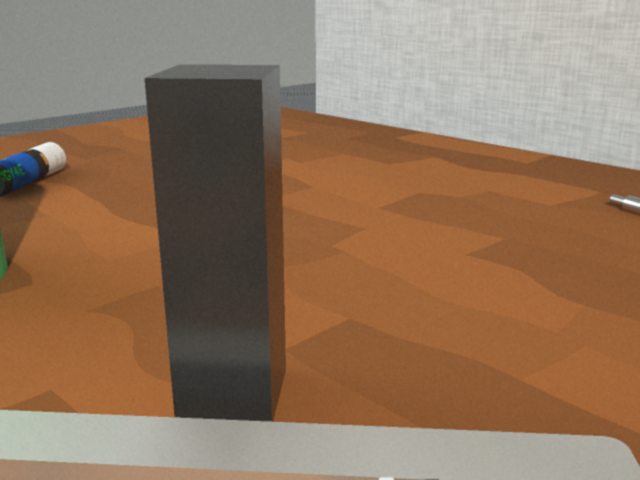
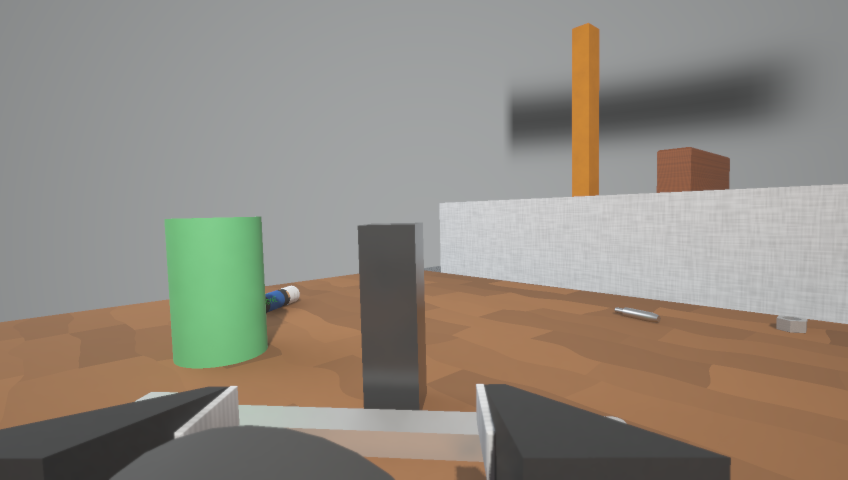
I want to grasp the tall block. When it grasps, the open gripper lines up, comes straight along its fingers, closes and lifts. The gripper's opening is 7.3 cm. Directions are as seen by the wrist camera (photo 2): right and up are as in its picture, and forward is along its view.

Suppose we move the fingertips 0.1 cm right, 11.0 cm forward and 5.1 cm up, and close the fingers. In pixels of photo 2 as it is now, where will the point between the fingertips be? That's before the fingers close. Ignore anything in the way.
[388, 237]

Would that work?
Yes.
